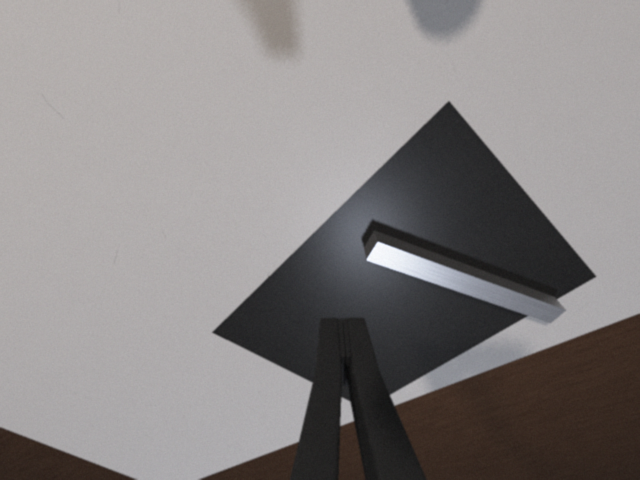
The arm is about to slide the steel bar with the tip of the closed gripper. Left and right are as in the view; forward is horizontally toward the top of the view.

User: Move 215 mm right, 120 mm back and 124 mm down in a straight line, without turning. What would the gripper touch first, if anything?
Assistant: The steel bar
